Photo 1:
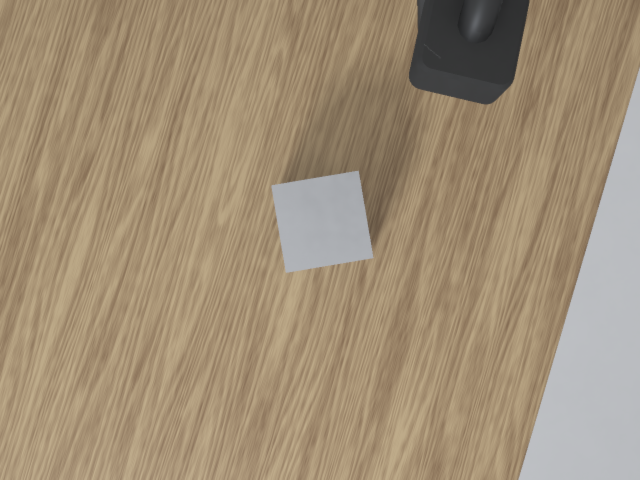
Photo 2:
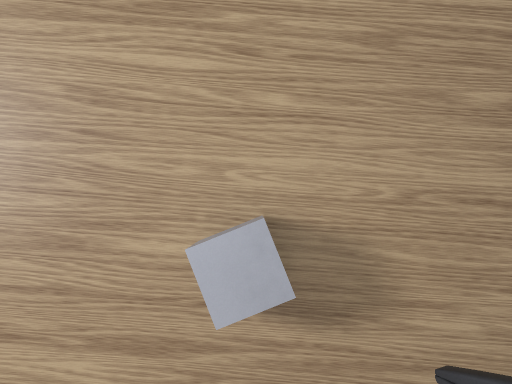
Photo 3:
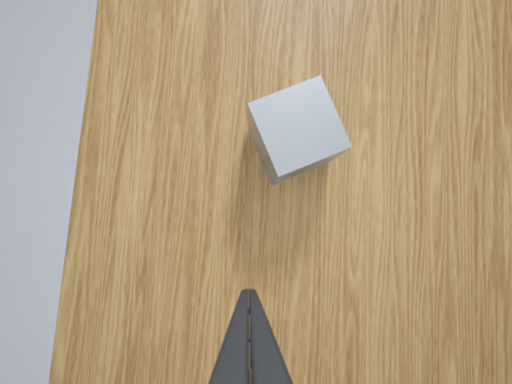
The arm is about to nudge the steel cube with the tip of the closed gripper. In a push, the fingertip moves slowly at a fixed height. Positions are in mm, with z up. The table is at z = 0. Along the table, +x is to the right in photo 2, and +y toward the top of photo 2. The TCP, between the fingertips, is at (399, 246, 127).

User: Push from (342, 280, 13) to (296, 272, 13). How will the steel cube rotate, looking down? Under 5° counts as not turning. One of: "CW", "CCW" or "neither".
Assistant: CW
